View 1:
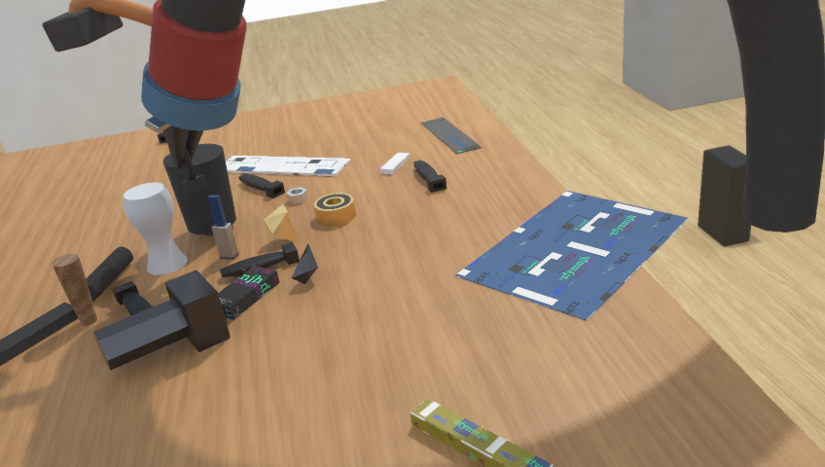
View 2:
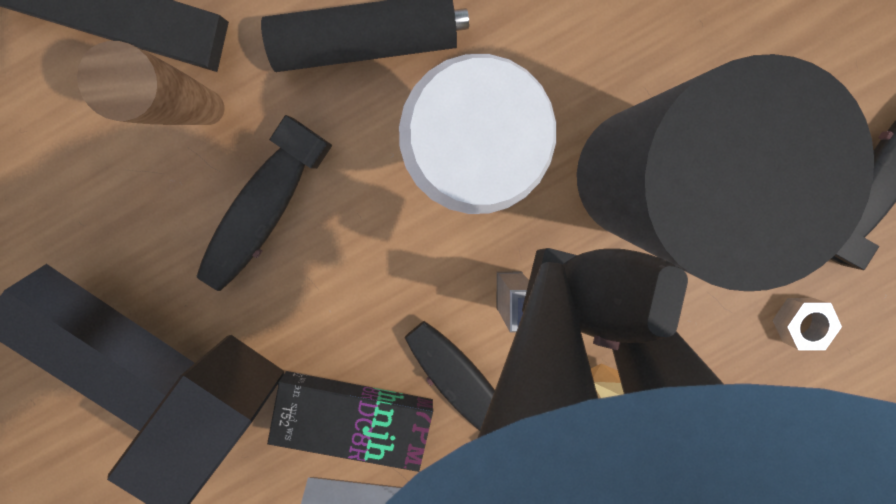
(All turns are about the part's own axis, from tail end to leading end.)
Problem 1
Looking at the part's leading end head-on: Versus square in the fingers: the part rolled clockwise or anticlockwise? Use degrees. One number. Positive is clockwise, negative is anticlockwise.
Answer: -6

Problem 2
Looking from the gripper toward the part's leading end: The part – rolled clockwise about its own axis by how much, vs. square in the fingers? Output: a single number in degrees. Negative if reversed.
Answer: 6

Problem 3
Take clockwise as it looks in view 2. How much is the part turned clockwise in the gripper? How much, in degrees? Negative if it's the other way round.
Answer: 6

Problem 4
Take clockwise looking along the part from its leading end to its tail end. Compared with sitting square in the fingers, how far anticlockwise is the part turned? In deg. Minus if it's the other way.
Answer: 6
